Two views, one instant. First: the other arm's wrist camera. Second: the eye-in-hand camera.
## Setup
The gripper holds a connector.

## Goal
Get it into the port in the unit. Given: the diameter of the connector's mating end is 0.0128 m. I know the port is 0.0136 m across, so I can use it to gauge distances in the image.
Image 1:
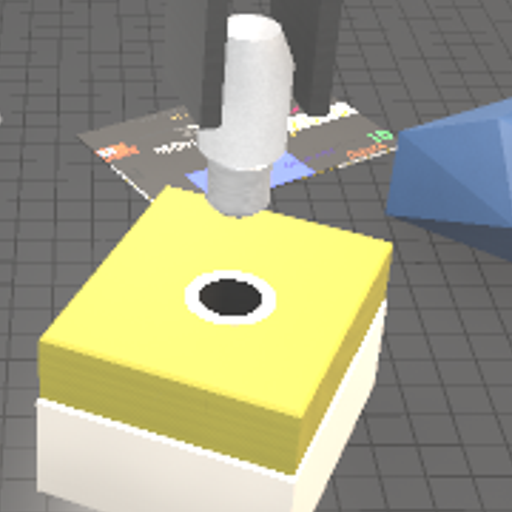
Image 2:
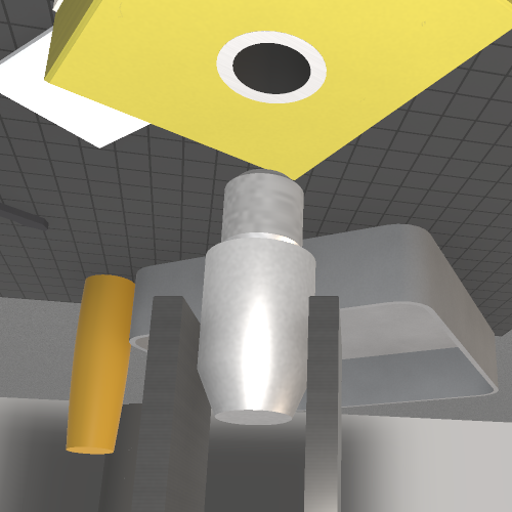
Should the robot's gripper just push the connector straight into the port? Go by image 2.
Yes. It's lined up and straight, so push it straight in.
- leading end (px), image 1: (236, 206)
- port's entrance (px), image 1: (230, 297)
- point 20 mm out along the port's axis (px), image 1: (237, 216)
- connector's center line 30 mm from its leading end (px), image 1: (247, 70)
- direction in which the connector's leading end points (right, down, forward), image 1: [-0.04, 0.83, 0.56]
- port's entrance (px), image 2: (271, 69)
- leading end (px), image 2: (265, 183)
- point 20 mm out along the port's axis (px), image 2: (267, 169)
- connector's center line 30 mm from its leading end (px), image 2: (256, 359)
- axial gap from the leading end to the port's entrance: 22.5 mm
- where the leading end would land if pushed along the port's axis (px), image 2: (270, 70)
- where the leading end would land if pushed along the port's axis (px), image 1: (229, 297)

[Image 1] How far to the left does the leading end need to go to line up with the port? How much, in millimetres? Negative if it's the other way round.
-0.2
